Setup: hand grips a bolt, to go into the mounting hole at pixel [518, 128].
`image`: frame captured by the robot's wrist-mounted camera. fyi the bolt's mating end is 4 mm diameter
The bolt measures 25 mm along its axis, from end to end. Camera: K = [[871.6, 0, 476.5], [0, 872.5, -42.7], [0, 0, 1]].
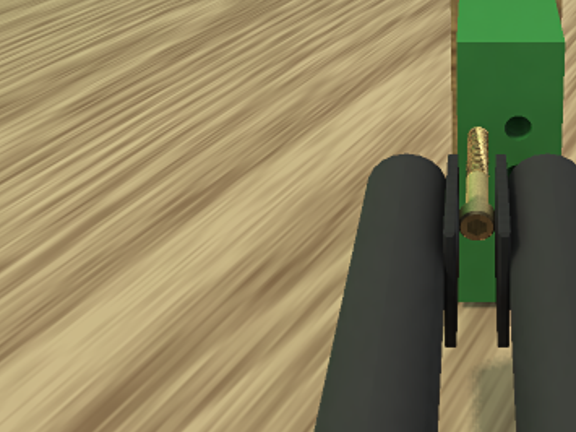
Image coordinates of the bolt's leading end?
(478, 134)
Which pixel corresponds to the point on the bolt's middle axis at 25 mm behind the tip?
(476, 225)
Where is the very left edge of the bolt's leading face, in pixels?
(467, 135)
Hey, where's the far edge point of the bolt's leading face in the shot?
(478, 143)
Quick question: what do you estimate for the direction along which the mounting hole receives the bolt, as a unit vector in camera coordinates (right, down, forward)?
[0.00, -0.31, 0.95]
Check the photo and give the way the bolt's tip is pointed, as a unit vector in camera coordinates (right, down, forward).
[0.01, -0.41, 0.91]
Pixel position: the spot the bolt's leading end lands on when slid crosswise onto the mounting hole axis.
(518, 136)
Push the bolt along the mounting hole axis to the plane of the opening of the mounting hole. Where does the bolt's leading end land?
(478, 126)
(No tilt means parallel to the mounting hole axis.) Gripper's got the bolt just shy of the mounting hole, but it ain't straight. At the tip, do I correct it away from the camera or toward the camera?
Away
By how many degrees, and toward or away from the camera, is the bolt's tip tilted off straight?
6 degrees, toward the camera.
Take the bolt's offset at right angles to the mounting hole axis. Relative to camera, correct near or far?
Far
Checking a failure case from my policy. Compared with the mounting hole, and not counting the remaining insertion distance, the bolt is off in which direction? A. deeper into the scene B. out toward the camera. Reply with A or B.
B
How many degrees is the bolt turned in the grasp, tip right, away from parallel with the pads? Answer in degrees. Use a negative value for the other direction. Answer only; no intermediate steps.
1
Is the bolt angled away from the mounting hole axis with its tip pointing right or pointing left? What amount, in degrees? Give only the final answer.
right, 1 degree
